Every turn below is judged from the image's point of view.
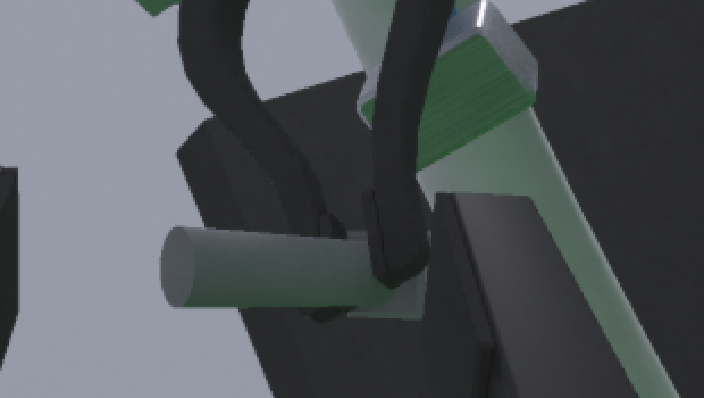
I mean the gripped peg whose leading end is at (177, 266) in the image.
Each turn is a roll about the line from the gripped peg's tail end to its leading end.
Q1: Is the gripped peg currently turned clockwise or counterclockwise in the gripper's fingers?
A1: clockwise
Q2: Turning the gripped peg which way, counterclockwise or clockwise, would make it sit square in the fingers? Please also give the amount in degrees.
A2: counterclockwise, 25 deg
